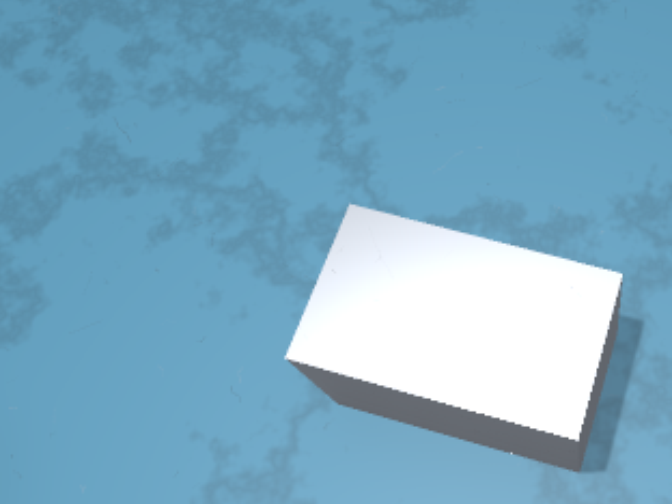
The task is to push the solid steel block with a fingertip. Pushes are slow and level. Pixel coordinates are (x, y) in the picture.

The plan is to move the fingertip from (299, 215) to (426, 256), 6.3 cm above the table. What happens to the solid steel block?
It slides, and turns clockwise by about 15° (seen from above).

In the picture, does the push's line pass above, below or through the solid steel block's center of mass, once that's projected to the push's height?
Above it

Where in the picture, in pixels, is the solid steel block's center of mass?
(469, 344)

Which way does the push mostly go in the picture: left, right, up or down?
right
